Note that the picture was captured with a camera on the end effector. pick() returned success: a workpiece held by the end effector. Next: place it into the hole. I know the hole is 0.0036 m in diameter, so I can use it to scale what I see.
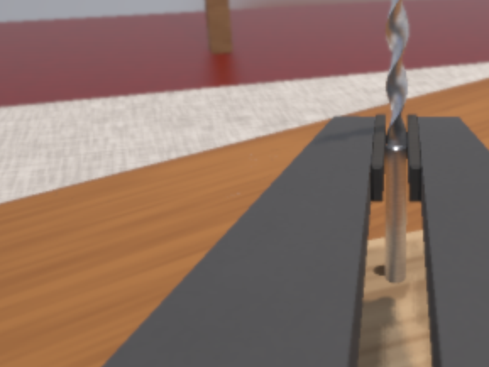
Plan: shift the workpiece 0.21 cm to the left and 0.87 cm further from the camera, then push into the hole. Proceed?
Yes. It's already straight, so go ahead.
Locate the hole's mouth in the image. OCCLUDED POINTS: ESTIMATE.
[383, 270]
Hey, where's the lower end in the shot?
[395, 279]
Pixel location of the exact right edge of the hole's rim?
[393, 270]
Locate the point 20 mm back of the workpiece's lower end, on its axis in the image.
[396, 164]
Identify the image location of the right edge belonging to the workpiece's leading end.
[405, 279]
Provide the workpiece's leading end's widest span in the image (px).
21
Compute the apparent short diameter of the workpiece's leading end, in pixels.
11
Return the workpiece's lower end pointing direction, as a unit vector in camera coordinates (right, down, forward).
[-0.01, 0.94, 0.34]
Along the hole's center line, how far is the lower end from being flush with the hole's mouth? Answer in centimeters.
0.36 cm
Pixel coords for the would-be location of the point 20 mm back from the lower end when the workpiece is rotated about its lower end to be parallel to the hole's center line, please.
[396, 164]
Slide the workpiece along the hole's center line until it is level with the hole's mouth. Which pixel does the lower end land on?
[395, 298]
